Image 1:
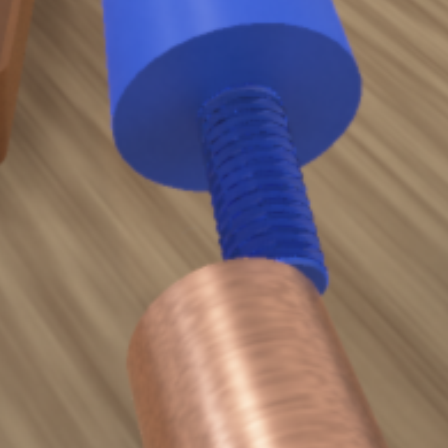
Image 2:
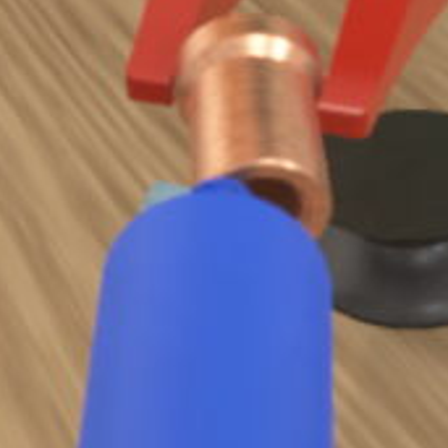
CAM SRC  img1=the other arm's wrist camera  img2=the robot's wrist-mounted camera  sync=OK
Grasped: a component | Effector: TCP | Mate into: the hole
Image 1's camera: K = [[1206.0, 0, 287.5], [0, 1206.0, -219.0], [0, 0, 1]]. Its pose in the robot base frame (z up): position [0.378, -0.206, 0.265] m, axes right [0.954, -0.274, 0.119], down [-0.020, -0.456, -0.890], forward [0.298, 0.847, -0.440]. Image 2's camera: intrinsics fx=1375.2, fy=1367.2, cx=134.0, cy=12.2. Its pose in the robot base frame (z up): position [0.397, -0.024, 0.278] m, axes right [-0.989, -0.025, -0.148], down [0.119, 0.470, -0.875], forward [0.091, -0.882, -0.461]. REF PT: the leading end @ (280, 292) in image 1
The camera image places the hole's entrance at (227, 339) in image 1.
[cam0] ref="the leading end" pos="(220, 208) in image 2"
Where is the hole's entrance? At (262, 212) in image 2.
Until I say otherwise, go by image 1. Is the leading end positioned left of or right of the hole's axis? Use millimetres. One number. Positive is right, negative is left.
5.0
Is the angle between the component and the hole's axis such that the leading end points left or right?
left
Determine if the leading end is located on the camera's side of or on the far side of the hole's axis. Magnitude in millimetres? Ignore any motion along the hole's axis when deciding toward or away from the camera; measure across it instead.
camera's side, 0.9 mm
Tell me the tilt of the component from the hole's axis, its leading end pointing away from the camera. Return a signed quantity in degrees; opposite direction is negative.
15
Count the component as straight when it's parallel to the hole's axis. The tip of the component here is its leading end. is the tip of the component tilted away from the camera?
yes
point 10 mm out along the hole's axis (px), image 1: (197, 251)
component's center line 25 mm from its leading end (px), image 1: (224, 46)
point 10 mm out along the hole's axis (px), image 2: (269, 281)
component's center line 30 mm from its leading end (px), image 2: (210, 369)
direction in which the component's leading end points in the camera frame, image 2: [0.09, -0.34, 0.93]
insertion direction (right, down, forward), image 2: [0.00, -0.60, 0.80]
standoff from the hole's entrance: 1.2 mm
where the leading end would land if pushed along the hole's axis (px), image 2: (220, 200)
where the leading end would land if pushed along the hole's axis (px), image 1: (285, 303)
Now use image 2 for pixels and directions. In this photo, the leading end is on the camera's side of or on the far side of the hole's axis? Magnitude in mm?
camera's side, 2.4 mm
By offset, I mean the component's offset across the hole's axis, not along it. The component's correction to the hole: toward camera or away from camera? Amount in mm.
Away from camera, 2.4 mm.
